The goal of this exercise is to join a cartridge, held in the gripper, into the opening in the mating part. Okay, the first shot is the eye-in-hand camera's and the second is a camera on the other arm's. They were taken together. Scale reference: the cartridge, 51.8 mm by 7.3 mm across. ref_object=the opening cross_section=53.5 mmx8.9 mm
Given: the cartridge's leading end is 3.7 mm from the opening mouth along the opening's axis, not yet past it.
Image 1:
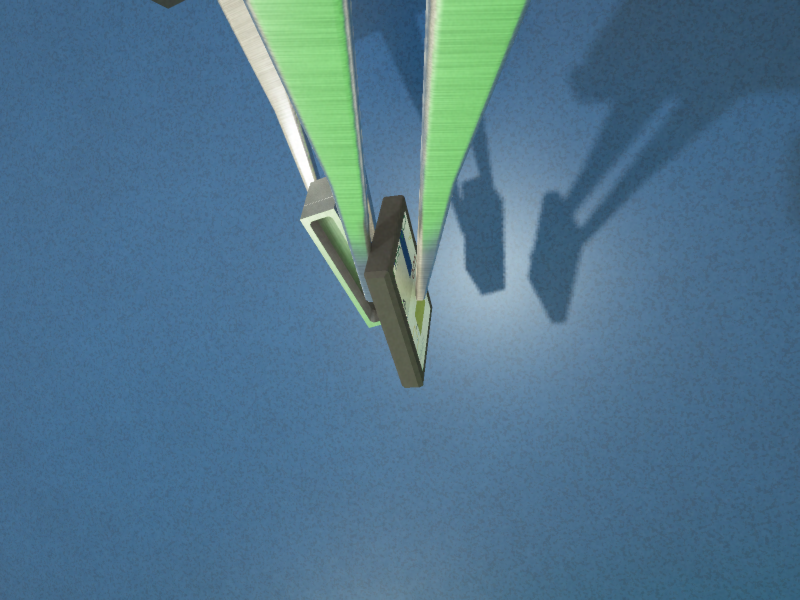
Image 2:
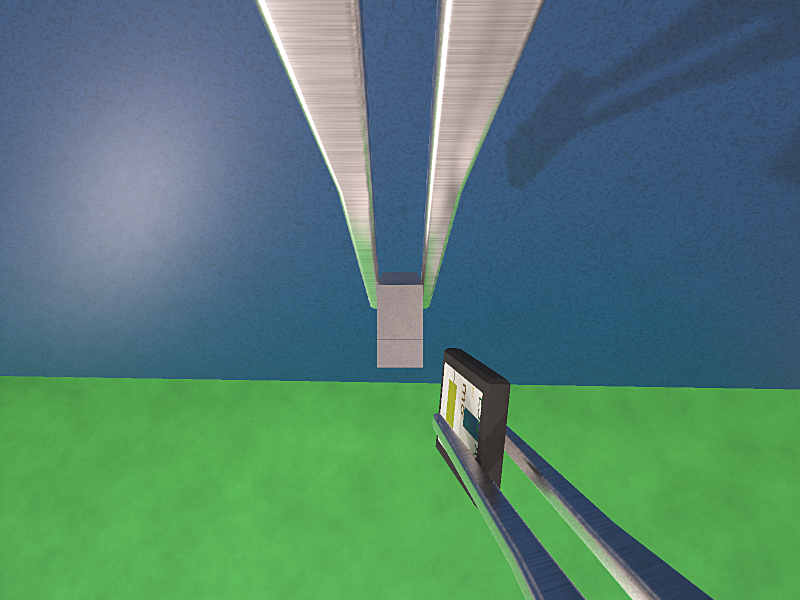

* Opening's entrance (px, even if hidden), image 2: (399,348)
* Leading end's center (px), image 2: (473,361)

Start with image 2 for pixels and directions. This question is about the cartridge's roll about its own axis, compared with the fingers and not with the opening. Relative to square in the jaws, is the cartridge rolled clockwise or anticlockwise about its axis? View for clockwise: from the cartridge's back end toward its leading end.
Anticlockwise

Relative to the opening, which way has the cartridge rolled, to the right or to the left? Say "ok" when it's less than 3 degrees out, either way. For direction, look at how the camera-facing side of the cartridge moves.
Right
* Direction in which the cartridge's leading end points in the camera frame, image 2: [0.08, -0.99, -0.09]
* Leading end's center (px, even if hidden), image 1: (409,255)
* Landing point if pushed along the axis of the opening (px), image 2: (473,350)
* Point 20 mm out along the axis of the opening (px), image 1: (347,311)
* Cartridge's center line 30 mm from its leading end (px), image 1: (399,315)

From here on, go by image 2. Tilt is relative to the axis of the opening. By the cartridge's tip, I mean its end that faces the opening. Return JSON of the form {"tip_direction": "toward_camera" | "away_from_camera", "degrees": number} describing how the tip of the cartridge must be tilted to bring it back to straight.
{"tip_direction": "toward_camera", "degrees": 1.6}

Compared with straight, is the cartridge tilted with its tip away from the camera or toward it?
It's tilted with its tip away from the camera.
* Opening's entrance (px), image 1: (353,273)

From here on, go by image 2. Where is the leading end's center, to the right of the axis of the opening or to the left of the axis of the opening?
Right

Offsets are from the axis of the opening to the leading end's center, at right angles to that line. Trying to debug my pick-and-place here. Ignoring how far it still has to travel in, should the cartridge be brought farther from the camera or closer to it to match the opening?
Farther

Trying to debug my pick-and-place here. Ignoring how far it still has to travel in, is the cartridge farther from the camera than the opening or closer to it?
Closer
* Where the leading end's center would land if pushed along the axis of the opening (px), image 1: (410,248)
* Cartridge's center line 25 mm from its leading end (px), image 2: (466,434)
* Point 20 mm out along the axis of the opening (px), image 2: (399,406)

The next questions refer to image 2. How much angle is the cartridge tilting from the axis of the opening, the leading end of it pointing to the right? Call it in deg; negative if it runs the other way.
+4.6
